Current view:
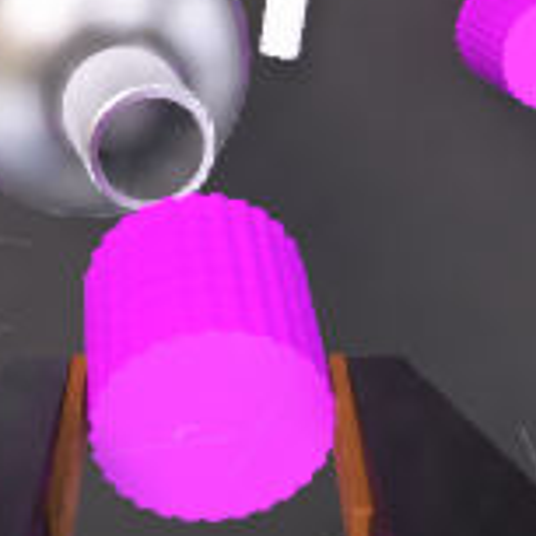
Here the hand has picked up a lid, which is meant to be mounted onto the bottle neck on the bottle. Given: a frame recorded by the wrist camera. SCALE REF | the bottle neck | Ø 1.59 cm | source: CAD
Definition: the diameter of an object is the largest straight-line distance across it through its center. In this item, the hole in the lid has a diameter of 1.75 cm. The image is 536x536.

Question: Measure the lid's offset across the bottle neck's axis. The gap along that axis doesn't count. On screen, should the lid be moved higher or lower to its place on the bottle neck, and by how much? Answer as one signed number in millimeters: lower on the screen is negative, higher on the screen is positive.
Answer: +7.0 mm

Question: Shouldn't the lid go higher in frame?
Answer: Yes

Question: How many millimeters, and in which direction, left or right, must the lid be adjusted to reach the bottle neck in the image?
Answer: 0.8 mm, right

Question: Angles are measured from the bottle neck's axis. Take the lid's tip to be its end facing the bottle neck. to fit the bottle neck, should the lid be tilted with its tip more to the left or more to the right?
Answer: left

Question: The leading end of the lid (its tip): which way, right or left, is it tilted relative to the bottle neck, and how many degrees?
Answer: Right, 9.1°

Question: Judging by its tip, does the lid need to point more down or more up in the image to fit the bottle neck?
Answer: down

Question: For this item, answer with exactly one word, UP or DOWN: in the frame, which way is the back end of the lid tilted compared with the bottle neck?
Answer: DOWN
